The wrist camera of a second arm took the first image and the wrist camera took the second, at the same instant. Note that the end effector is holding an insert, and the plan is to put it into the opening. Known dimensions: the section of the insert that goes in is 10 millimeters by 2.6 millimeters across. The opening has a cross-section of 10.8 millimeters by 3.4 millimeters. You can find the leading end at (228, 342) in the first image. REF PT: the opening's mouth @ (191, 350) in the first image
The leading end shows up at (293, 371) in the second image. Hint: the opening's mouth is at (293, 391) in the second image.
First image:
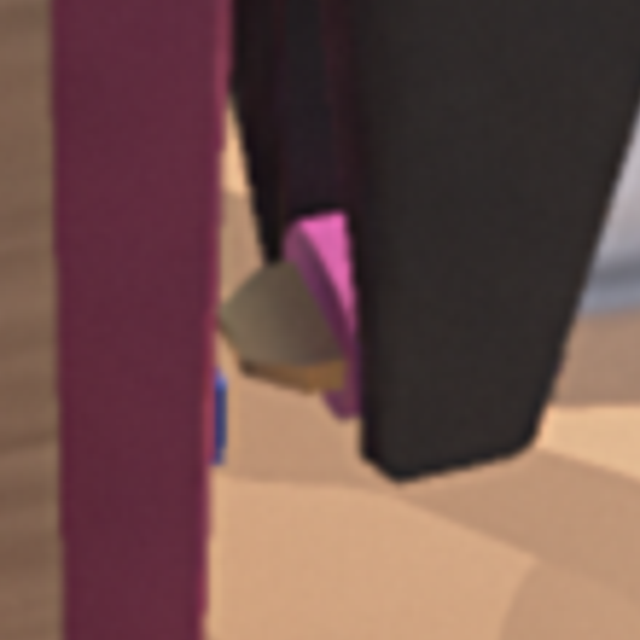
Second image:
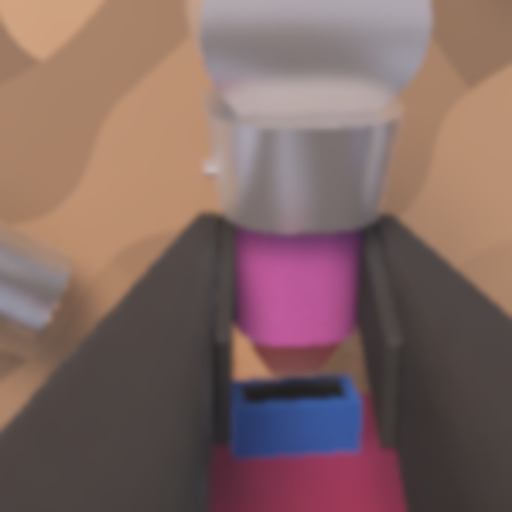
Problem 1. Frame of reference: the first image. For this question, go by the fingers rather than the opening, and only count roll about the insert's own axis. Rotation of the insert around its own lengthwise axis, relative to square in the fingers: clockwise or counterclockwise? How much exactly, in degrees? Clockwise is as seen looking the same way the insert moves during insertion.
8.5 degrees counterclockwise
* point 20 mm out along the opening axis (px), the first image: (474, 291)
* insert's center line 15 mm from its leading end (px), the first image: (441, 297)
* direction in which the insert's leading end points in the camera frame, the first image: [-0.94, 0.21, -0.25]
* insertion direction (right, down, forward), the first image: [-0.95, 0.20, -0.26]
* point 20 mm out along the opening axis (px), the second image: (298, 230)
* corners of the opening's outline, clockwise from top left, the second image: (244, 386), (336, 382), (342, 396), (248, 401)
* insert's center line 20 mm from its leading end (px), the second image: (298, 208)
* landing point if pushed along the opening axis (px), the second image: (293, 391)
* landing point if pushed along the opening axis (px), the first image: (191, 349)
